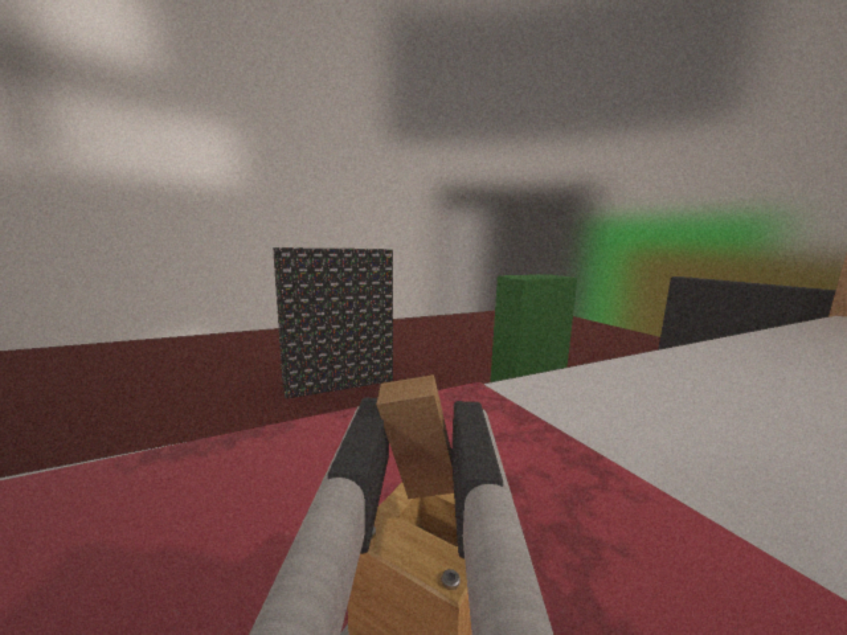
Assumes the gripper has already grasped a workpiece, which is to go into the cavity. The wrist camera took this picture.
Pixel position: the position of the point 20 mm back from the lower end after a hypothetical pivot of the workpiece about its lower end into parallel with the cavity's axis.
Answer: (434, 434)
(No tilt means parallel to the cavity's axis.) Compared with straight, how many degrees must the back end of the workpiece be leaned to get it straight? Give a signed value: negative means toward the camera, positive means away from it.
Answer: +13°
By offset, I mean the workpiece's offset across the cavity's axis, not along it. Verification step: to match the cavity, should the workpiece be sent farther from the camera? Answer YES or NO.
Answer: YES
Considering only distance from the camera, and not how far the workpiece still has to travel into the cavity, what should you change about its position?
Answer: Move it farther from the camera
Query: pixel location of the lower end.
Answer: (433, 484)
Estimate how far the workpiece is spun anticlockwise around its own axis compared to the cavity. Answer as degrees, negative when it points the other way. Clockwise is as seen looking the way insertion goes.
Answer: 29
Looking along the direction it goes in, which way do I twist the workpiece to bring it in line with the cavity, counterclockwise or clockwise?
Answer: Twist it 29° clockwise.
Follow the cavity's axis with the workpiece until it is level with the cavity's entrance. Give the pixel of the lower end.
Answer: (431, 518)
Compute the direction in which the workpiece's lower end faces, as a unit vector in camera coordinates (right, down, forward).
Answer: [0.21, 0.89, 0.41]
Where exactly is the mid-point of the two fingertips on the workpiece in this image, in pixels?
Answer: (420, 429)
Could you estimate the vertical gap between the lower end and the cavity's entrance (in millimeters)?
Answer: 15 mm
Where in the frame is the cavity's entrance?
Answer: (437, 515)
